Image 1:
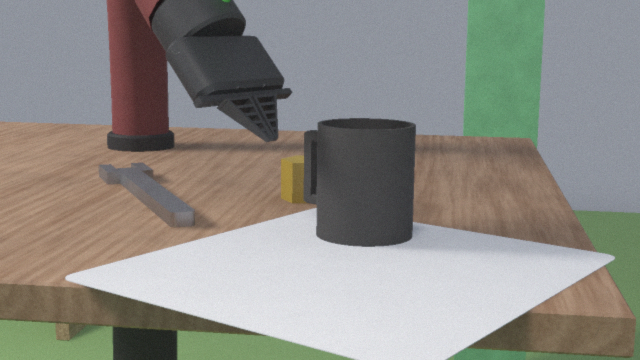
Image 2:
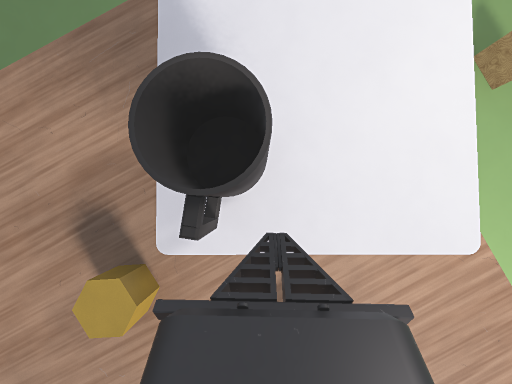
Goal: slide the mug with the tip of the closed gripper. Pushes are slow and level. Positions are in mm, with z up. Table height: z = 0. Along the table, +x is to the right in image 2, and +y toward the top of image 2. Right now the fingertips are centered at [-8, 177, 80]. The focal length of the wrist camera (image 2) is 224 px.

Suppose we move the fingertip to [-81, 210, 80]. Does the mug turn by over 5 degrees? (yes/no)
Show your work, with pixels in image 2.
The push goes from [276, 234] to [160, 181].
In image 2, it goes mostly left.
The center of mass is at [216, 153]. Projected to the push's height, it's at [204, 140].
The push's line passes below the center of mass.
Pushing left, below the center of mass, turns it clockwise.
Answer: yes
